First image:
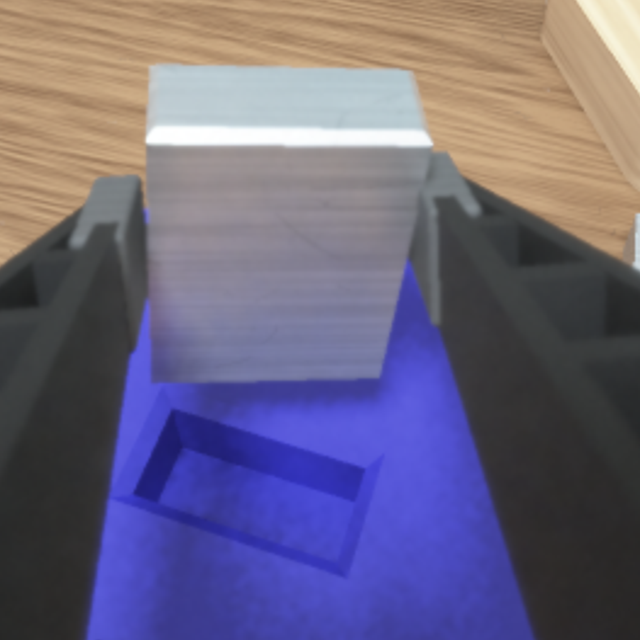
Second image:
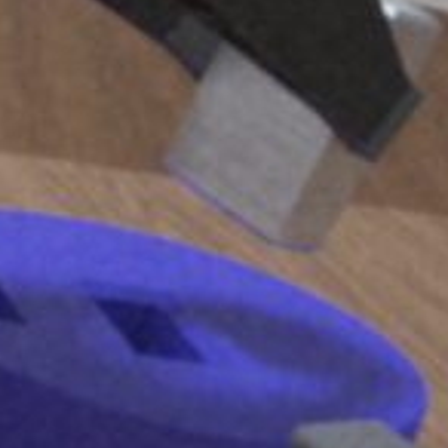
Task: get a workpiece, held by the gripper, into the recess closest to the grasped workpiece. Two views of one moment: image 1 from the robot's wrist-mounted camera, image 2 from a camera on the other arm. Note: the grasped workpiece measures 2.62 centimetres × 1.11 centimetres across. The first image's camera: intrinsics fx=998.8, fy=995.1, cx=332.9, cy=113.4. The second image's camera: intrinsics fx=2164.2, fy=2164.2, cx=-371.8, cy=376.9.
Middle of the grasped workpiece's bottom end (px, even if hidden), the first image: (263, 345)
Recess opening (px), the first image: (249, 474)
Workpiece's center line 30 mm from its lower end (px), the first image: (282, 161)
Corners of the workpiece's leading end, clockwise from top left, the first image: (160, 315), (359, 312), (369, 376), (158, 381)
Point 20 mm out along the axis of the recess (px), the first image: (238, 402)
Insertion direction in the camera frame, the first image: [0.00, 0.68, 0.73]
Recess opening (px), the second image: (153, 321)
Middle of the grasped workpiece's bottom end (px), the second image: (237, 210)
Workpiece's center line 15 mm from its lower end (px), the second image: (282, 122)
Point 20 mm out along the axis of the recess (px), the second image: (190, 202)
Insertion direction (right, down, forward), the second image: [-0.19, 0.90, 0.38]
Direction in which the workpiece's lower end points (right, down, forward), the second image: [-0.34, 0.85, 0.41]
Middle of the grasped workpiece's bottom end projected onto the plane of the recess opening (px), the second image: (199, 328)
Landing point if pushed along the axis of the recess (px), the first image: (271, 421)

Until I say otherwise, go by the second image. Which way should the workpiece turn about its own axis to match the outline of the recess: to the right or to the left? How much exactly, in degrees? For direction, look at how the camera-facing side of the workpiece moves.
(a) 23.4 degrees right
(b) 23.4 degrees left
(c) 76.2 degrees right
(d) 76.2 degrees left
b

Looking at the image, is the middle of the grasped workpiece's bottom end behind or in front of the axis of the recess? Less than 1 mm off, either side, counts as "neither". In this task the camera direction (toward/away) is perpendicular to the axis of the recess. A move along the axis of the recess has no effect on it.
Behind

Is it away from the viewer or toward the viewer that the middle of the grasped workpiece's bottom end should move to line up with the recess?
Toward

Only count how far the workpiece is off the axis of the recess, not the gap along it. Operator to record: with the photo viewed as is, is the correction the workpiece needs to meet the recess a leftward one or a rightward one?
Leftward

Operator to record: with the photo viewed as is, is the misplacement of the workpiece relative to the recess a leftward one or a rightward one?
Rightward

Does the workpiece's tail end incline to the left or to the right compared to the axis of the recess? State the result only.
Right

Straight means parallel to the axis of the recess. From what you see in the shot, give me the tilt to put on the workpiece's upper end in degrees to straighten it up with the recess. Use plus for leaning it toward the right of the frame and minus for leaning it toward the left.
-9.5°
